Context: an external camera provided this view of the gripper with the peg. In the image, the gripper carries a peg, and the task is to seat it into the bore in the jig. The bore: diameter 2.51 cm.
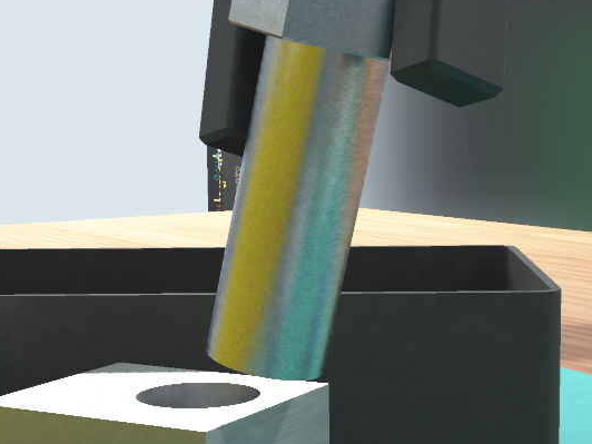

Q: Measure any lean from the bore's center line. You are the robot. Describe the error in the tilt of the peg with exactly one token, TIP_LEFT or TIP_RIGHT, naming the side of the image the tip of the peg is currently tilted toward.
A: TIP_LEFT
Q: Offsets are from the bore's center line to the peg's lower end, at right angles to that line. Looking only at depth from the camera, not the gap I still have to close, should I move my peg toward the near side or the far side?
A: Toward the far side.
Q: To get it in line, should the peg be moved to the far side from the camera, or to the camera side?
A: To the far side from the camera, 9 mm.
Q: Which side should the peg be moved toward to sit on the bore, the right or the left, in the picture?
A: left
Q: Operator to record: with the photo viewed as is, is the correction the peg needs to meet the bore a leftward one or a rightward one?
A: Leftward
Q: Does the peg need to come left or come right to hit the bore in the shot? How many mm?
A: Left, 13 mm
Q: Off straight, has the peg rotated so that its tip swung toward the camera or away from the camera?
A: Away from the camera
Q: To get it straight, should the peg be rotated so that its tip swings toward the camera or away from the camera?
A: Toward the camera
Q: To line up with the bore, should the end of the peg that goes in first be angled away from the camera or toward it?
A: toward
